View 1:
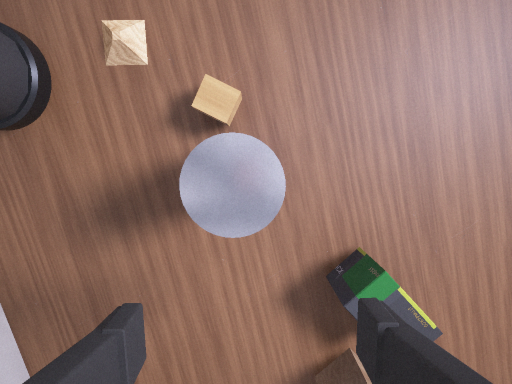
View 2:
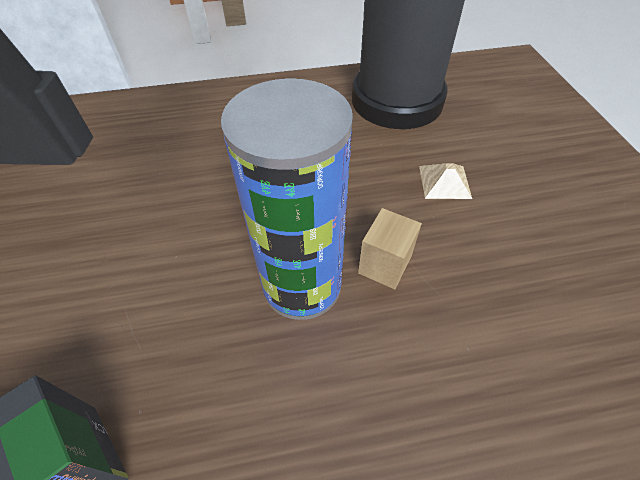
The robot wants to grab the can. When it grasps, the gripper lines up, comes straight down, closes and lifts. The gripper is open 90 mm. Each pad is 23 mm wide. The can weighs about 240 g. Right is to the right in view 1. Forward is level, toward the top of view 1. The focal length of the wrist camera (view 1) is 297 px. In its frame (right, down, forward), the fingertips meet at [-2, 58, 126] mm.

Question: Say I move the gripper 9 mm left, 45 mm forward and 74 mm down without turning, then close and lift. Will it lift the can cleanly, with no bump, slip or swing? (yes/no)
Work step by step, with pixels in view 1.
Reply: Open fingertips: [167, 197] and [306, 195]
Their height above the table: 91 mm
Way in: clear.
The fingers overlap it by 43 mm from their tips.
Width at the pads: 52 mm
Once gripped, the pads press on it head-on.
Weight: about 240 g
Center of mass: [237, 174], 13 mm horizontally from the middle of where it's gripped
The pads can hold that.
Answer: yes
